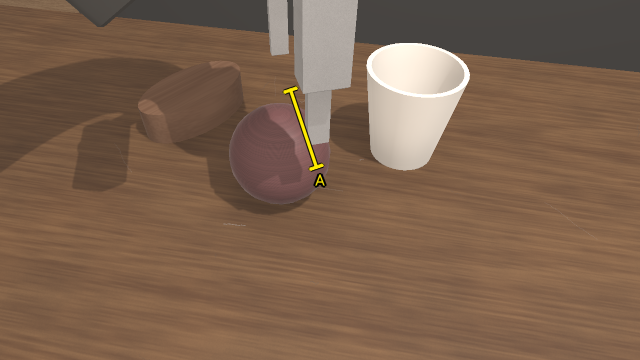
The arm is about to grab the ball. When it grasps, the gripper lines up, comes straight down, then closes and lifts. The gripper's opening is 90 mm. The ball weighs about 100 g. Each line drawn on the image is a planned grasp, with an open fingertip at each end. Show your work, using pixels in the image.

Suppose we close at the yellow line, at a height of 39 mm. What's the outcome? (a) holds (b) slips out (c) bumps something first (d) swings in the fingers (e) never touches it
Open fingertips: (290, 90) and (316, 167)
Way in: a finger hits the ball at (307, 150).
Answer: c
